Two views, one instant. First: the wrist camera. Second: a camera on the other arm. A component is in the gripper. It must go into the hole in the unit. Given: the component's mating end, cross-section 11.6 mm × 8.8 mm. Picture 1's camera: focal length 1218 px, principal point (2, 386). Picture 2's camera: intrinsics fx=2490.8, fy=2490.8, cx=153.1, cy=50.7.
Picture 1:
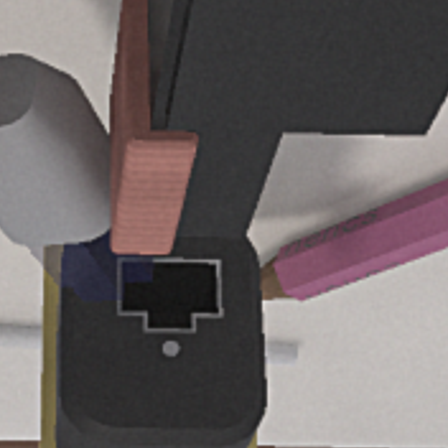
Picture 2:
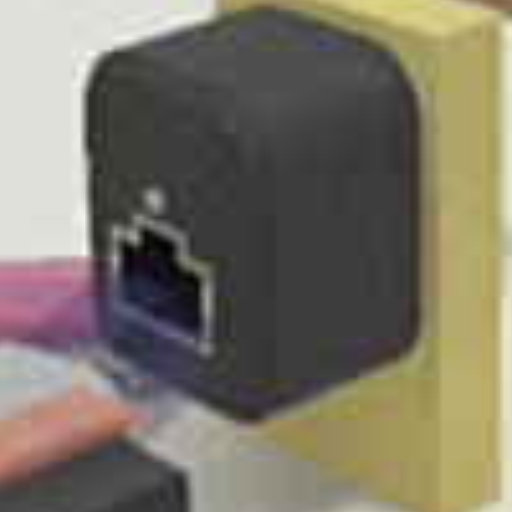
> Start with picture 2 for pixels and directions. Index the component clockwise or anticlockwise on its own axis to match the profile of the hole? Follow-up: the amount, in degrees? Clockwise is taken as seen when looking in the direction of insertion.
6° anticlockwise
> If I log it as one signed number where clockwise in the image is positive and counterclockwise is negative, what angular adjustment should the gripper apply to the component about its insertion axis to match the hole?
-6°
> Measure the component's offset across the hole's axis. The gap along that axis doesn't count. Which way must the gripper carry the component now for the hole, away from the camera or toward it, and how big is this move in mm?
Away from the camera, 7.6 mm.
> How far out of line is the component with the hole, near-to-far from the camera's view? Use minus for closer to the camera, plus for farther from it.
-7.6 mm
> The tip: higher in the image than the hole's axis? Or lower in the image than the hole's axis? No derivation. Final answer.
Lower
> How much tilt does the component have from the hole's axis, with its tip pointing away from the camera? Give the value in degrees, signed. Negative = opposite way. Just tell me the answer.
19
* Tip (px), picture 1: (108, 260)
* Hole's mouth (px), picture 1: (168, 287)
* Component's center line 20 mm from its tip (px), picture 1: (47, 173)
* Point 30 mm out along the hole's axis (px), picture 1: (203, 154)
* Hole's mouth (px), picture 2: (161, 289)
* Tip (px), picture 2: (142, 340)
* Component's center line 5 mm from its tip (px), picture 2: (113, 365)
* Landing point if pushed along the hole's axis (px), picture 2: (222, 307)
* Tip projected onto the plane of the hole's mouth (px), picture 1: (103, 293)
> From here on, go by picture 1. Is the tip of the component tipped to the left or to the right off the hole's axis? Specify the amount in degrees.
22° right
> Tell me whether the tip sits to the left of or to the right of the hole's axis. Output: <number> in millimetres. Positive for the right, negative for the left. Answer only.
-7.9
